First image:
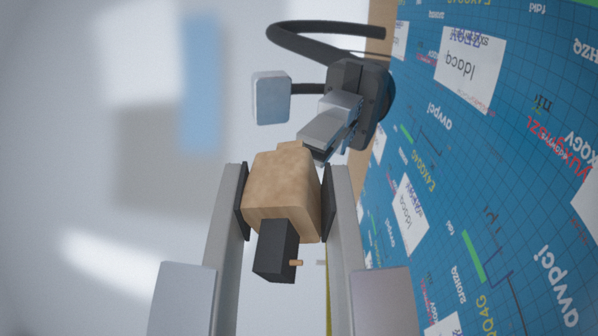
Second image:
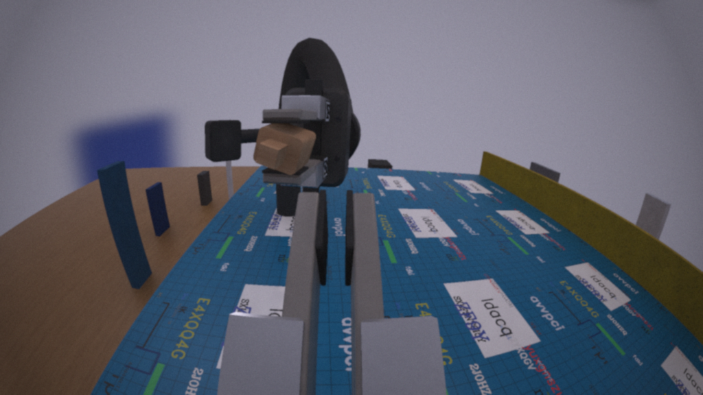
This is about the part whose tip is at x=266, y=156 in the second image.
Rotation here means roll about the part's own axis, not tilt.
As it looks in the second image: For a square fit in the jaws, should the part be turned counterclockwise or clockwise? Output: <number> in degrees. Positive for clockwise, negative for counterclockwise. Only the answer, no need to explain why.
-17.3
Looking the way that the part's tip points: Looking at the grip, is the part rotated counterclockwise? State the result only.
Yes
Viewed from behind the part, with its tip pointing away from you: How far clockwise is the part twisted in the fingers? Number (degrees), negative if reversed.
-17.3
